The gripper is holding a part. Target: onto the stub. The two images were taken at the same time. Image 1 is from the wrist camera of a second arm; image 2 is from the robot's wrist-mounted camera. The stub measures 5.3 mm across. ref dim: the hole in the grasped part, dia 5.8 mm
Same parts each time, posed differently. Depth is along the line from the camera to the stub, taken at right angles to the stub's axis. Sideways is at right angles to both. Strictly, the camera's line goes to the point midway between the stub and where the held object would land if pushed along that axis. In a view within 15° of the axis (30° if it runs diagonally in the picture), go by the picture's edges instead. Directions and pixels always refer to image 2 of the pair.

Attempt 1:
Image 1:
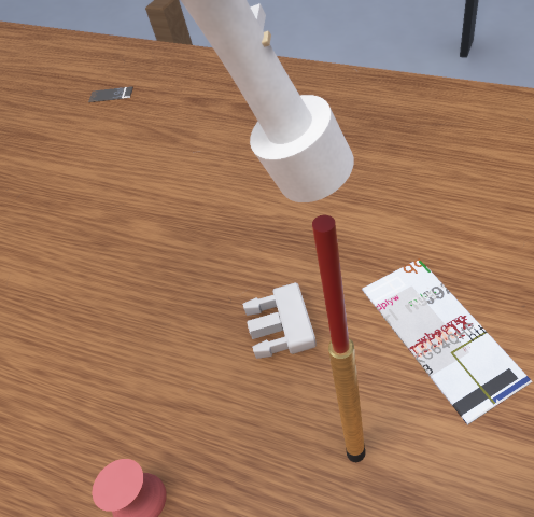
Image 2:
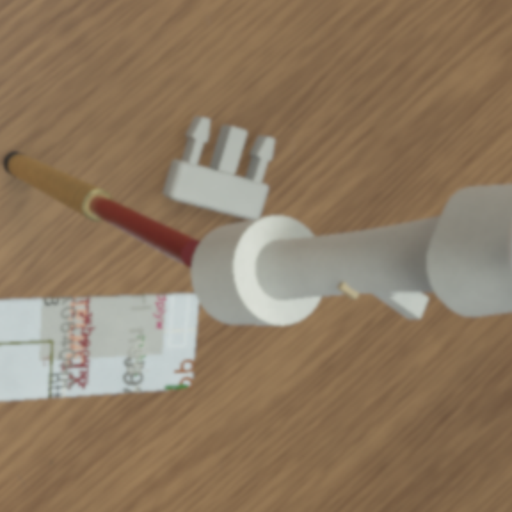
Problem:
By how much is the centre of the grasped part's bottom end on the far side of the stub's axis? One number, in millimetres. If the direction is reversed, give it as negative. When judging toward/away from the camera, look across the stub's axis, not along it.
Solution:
0.0

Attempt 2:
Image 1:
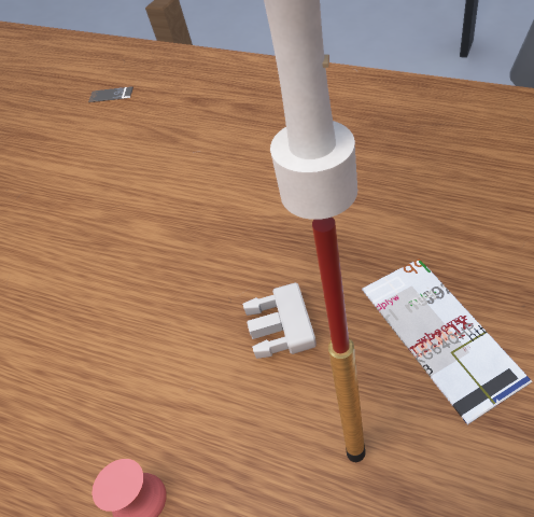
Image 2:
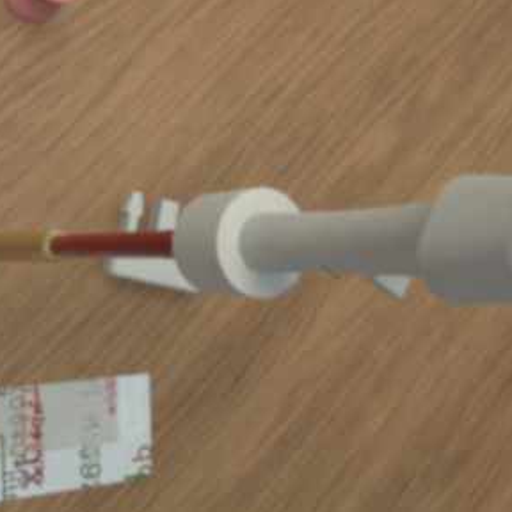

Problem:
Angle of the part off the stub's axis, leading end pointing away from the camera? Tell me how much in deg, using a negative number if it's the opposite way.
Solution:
0.0

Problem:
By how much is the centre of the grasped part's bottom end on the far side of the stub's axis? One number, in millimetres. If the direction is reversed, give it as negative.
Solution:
0.0

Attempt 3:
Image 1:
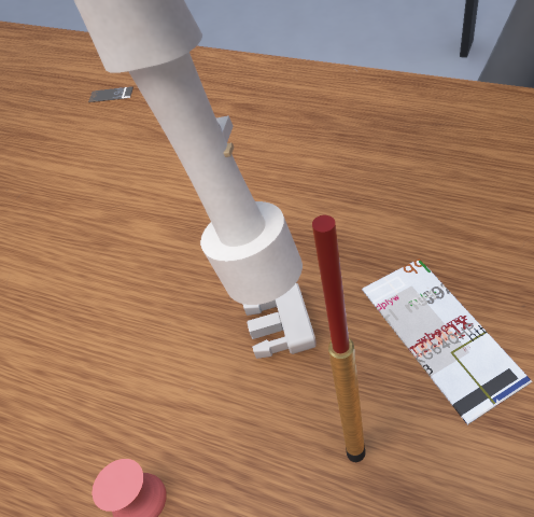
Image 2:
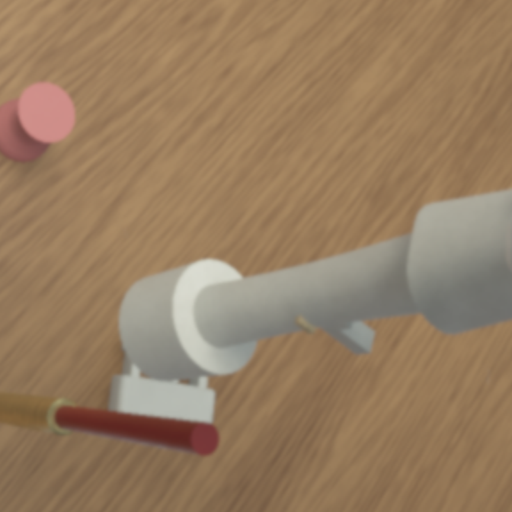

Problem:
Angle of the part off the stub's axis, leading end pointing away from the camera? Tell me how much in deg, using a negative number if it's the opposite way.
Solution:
-8.7

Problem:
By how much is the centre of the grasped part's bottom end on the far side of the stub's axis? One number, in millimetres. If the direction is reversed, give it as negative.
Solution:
-9.7

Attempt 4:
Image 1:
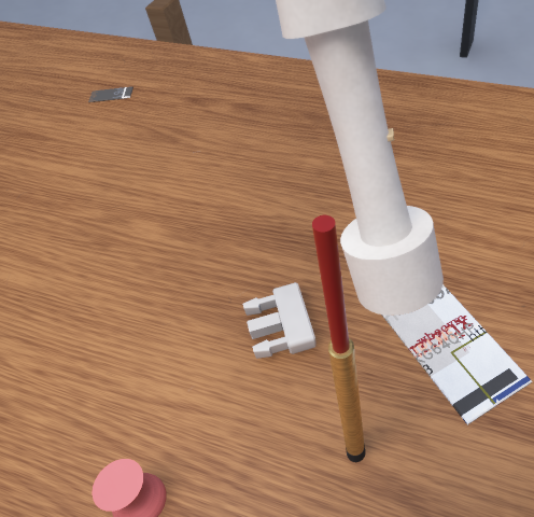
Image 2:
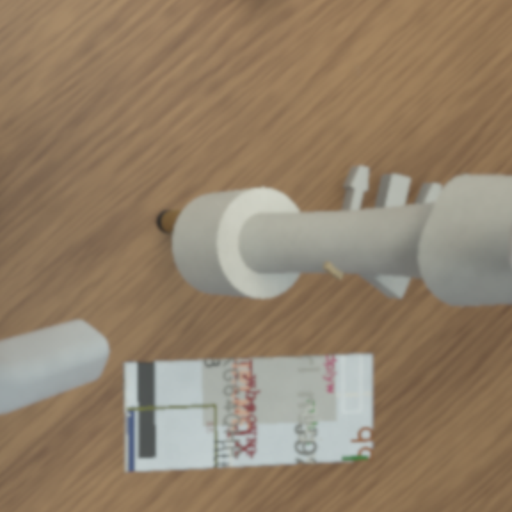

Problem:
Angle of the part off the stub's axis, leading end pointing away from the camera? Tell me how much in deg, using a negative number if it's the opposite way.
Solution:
-17.6

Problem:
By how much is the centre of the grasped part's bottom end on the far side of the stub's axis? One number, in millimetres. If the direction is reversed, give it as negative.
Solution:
-27.6

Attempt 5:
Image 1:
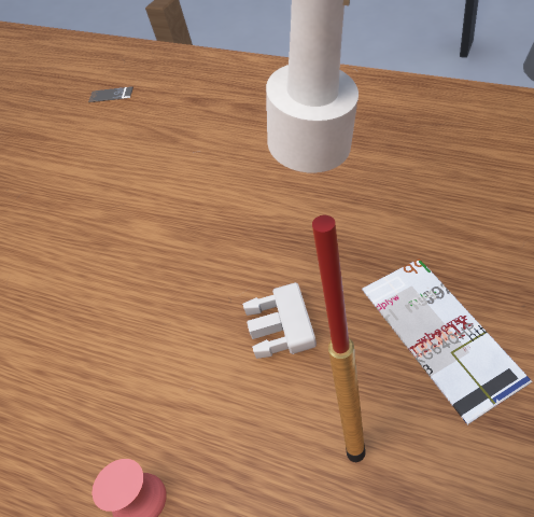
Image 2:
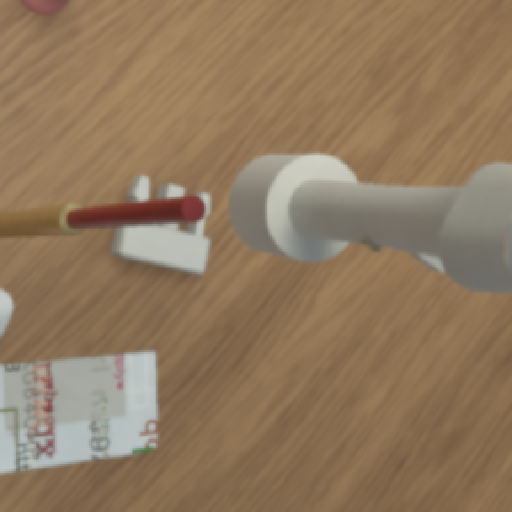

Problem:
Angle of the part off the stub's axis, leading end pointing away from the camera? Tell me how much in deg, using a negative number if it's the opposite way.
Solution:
9.0

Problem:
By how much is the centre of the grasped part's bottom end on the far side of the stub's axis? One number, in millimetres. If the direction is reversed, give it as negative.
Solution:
1.8
